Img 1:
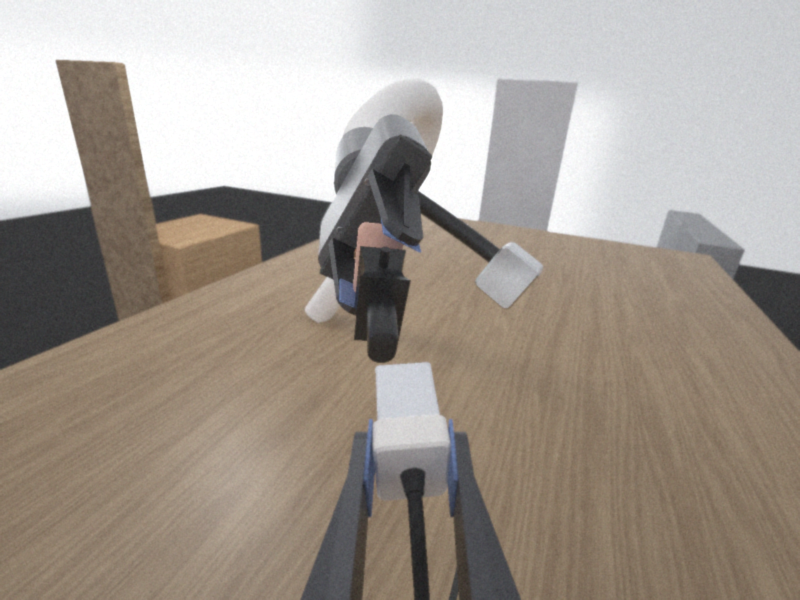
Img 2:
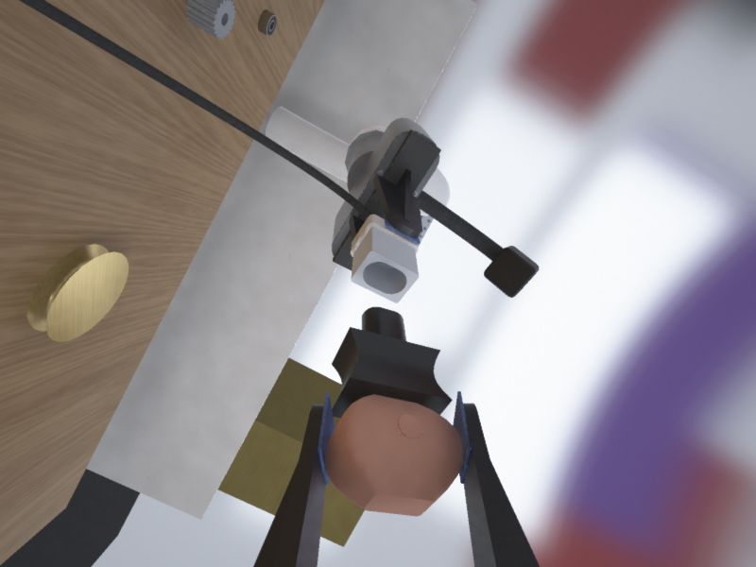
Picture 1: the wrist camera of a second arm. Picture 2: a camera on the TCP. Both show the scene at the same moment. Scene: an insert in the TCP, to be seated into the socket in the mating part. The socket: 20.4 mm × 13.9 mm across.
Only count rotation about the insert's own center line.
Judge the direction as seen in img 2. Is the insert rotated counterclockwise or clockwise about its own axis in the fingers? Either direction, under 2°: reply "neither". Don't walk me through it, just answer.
Clockwise
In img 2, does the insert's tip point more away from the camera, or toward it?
Away
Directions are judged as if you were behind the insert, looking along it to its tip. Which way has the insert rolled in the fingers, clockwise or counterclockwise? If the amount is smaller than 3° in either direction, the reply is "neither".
Clockwise
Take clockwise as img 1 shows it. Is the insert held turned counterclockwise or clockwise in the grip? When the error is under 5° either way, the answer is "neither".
Counterclockwise
